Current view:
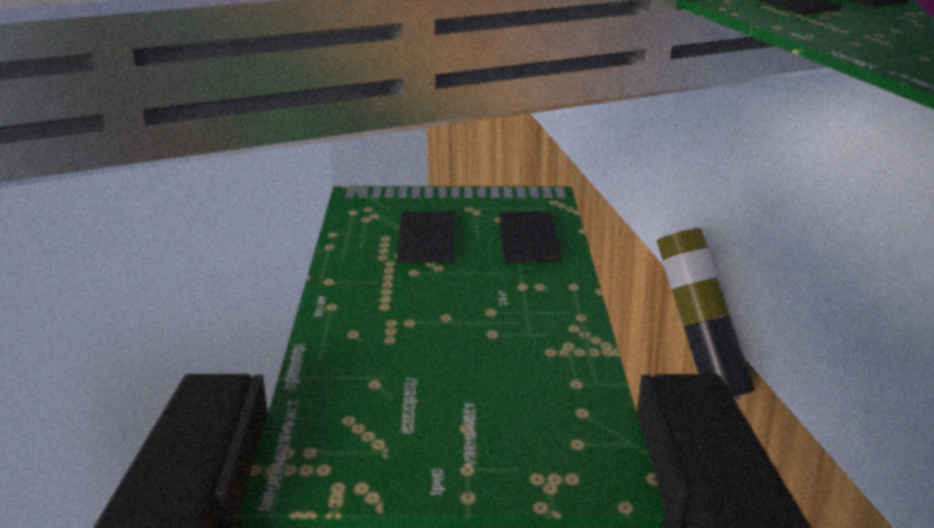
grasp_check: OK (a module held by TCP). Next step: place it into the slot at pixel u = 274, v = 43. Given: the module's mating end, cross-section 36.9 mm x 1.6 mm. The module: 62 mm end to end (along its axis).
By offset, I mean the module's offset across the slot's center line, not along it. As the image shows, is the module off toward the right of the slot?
Yes

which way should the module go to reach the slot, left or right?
left

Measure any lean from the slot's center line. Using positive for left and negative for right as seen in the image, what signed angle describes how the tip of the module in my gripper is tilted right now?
-20°

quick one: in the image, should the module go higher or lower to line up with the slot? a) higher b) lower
a
